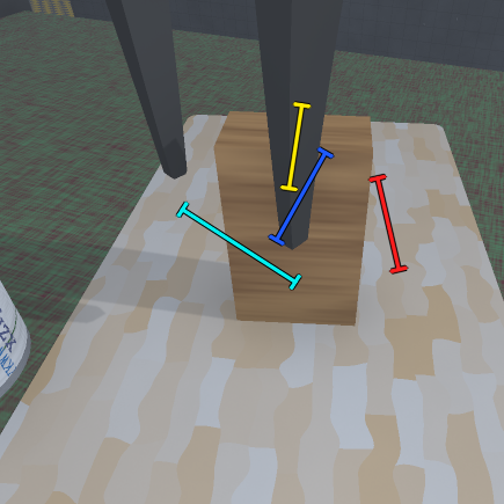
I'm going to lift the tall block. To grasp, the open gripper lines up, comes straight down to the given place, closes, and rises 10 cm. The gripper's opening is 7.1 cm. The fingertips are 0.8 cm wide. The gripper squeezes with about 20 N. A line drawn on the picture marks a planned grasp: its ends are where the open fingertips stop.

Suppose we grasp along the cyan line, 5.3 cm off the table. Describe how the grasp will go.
It slips out as the fingers close.
